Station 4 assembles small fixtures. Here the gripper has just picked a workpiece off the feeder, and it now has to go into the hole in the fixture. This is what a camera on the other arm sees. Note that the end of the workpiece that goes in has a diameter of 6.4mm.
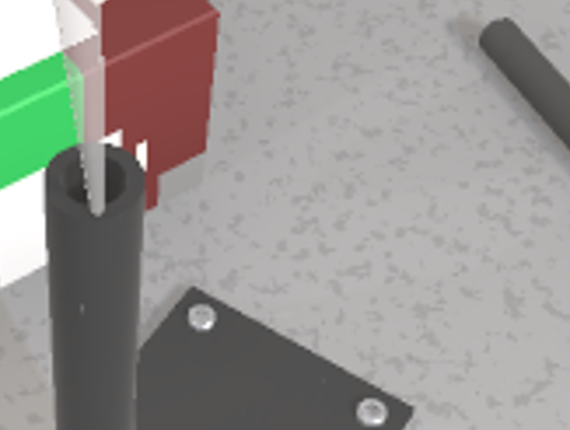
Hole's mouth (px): (94, 179)
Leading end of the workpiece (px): (96, 210)
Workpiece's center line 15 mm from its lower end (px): (87, 106)
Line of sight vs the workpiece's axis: 40°
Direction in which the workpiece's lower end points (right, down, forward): [0.08, 0.59, 0.80]
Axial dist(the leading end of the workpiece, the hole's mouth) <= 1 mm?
Yes
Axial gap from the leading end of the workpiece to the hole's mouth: 0 mm
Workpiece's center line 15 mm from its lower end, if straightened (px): (96, 107)
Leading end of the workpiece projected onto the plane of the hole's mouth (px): (96, 211)
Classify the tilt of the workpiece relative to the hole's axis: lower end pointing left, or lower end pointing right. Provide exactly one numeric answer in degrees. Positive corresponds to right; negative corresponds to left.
3
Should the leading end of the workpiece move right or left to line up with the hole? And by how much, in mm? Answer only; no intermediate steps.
0 mm
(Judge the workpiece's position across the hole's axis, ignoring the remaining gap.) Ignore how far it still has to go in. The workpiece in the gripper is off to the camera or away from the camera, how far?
To the camera, 4 mm.
